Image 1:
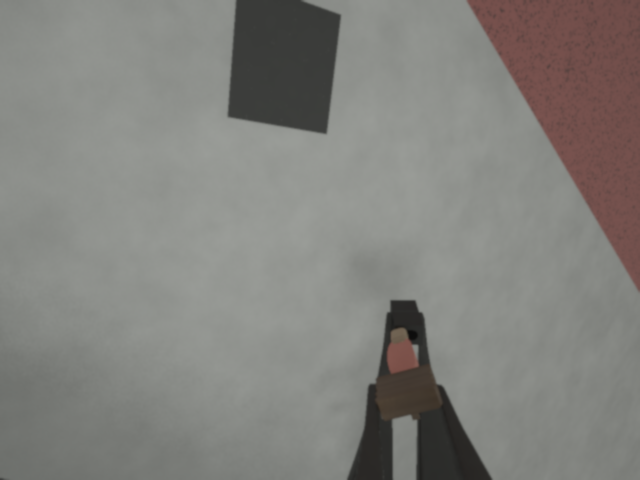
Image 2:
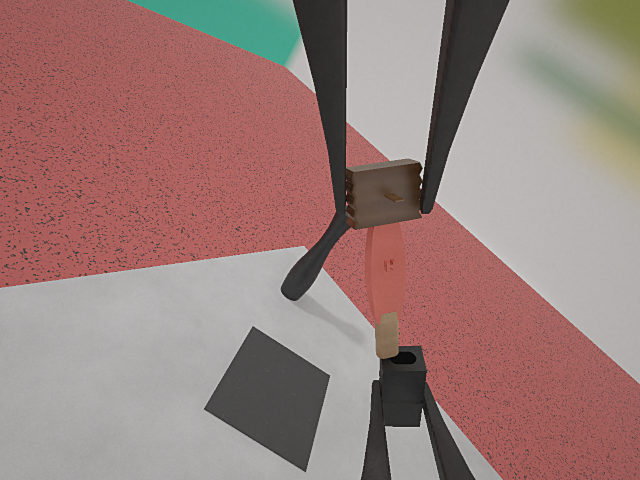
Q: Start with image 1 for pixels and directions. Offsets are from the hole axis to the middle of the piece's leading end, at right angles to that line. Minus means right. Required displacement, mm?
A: -4 mm

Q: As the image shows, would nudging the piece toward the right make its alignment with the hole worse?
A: No

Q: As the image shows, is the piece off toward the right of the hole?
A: No

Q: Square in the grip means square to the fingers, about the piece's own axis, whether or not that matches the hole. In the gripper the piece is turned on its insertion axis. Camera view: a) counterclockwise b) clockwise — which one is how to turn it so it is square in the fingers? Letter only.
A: b

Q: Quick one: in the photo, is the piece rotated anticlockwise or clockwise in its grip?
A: It's rotated anticlockwise in its grip.

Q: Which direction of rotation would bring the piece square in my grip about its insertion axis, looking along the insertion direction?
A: Clockwise

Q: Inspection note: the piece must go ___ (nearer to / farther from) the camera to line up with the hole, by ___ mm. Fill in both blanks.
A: Farther from, 2 mm

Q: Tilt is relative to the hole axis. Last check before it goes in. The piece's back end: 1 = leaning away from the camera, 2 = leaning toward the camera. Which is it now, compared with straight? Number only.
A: 2

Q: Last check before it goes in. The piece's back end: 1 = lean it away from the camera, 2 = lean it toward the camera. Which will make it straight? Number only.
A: 1

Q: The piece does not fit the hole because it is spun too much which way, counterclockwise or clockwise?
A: counterclockwise
